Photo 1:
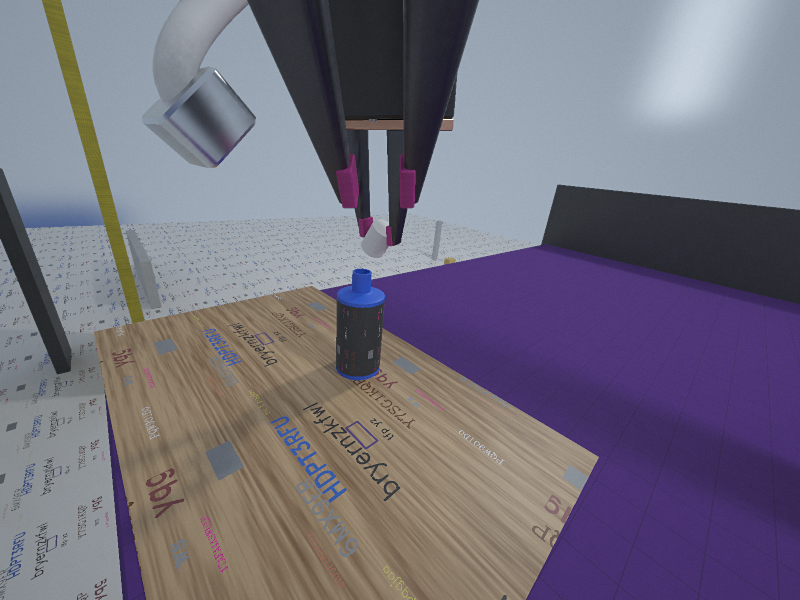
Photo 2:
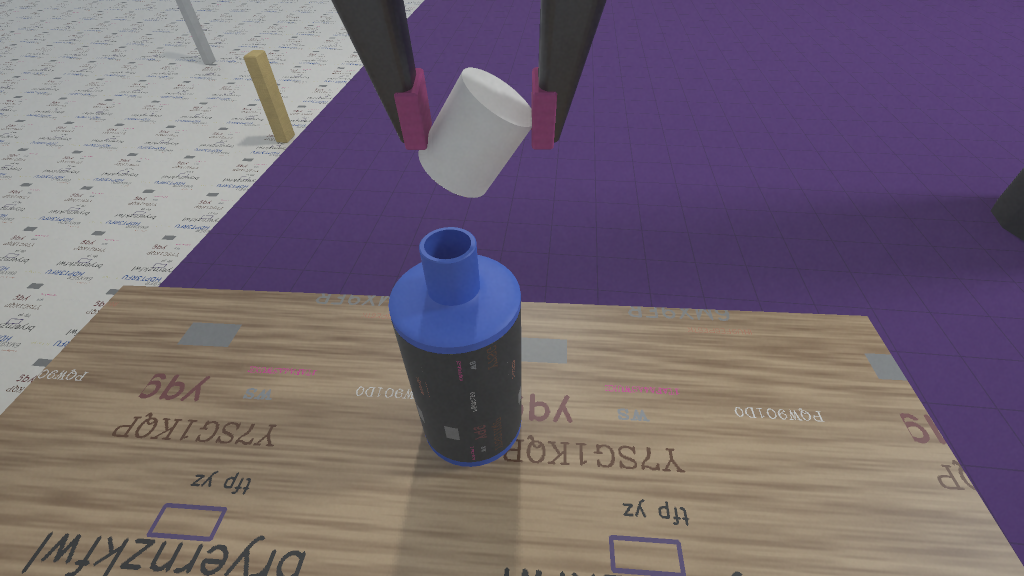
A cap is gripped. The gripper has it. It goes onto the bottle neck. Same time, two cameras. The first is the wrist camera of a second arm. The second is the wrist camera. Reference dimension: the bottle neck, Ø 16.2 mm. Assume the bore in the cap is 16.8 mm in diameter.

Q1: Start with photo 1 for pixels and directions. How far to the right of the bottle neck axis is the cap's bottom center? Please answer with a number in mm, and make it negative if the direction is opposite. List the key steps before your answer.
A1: Bottom at [372, 249], bottle neck at [362, 271]
Gap along the axis ≈ 18.9 mm
Pushed straight on, it lands at [371, 270]
Its miss has a component of 8.9 px right
Scale that way ≈ 1.2 px/mm
Offset = 8.9 / 1.2 = 7.4 mm
Final answer: 7.4
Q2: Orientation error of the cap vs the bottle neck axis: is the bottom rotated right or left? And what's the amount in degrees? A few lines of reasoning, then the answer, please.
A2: Bottom at [372, 249]
20 mm back along its center line: [383, 231]
If it were straight, that would be at [373, 224]
The difference has a component of 9.5 px right
At about 1.27 px/mm, that's 9.5 / 1.27 = 7.5 mm
Its tail end leans asin(7.5 / 20) = 22° that way, so its bottom points left
Final answer: Left, 22°
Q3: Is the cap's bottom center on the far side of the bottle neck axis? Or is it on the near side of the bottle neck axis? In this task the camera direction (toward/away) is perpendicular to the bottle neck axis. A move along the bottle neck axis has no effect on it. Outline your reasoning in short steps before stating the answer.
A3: Photo 1: bottom at [372, 249], bottle neck at [362, 271]
Photo 2: bottom at [453, 170], bottle neck at [447, 243]
Let g be the gap along the axis, d the offset away from photo 1's camera, and s the offset to the right in photo 1
s ≈ 7.4 mm
In photo 1 it looks 18.9 mm out along the axis: 0.95 g + 0.32 d = 18.9
In photo 2 it looks 4.3 mm across the axis (right is positive): -0.58 d + 0.82 s = 4.3
Solving: g = 18.9 mm, d = 3.0 mm
Final answer: Far side
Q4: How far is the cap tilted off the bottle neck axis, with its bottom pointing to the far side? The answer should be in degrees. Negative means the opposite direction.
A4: 26
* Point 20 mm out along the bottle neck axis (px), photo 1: [363, 248]
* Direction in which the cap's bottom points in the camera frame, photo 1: [-0.48, 0.58, 0.66]
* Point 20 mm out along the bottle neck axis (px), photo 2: [438, 182]
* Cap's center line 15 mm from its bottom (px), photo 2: [481, 125]
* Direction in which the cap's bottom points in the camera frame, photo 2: [-0.54, 0.59, 0.60]
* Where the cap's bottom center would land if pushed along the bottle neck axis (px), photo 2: [460, 227]
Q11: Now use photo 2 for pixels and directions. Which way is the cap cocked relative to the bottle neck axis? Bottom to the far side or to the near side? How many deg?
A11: Far side, 7°
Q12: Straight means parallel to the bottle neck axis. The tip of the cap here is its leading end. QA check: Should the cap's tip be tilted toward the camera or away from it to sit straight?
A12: The tip should be tilted 7° toward the camera.
